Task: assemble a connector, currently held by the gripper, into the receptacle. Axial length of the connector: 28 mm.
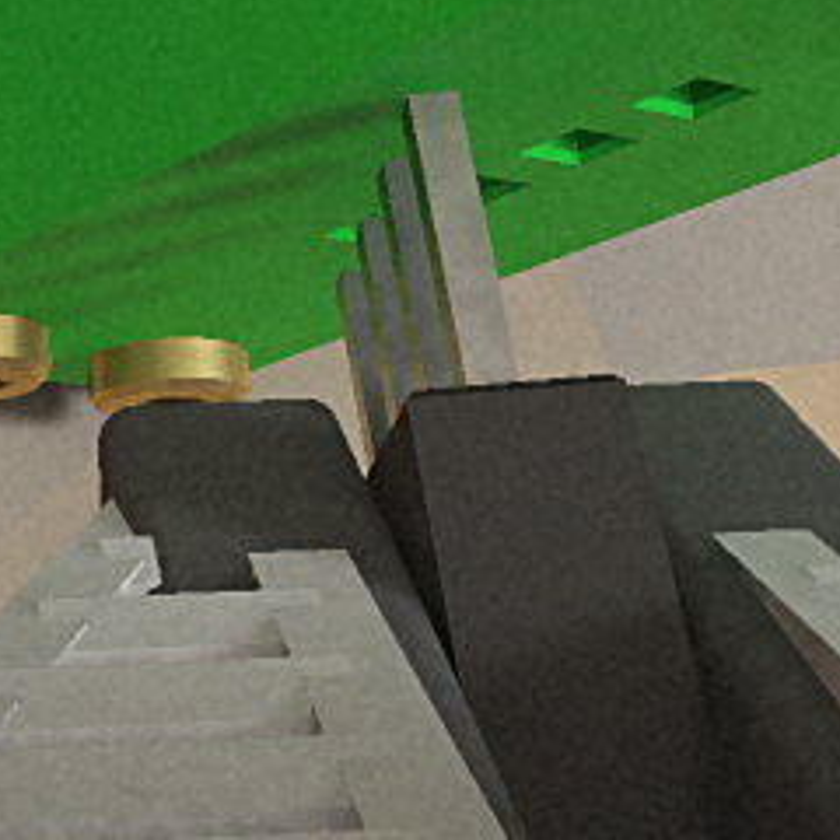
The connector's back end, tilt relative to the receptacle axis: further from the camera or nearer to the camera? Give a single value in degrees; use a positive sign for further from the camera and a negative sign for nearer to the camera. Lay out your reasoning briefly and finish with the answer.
If it were straight, the connector would be seen about 73° from end-on
It's seen about 70° from end-on
Its back end leans 73 - 70 = 3° nearer to the camera, so its tip points further from the camera
=> -3
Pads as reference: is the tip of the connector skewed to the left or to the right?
left
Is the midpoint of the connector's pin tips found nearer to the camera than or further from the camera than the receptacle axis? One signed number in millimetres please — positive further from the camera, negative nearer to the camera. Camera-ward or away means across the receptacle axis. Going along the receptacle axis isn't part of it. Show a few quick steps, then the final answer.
Tip at (390, 196), receptacle at (525, 169)
Gap along the axis ≈ 0.8 mm
Pushed straight in, it lands at (387, 173)
Its miss has a component of 10.8 px nearer to the camera
Scale that way ≈ 8.94 px/mm
Offset = 10.8 / 8.94 = 1.2 mm
=> -1.2
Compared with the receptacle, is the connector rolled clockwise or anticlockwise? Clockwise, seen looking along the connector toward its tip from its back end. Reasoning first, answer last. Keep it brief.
Across its tip, its midline runs from (368, 198) to (413, 195)
Matched to the receptacle, that would run from (373, 194) to (407, 199)
So it's rolled about 31° anticlockwise
=> anticlockwise
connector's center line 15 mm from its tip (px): (481, 665)
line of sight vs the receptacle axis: 73°
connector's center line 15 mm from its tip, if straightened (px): (452, 673)
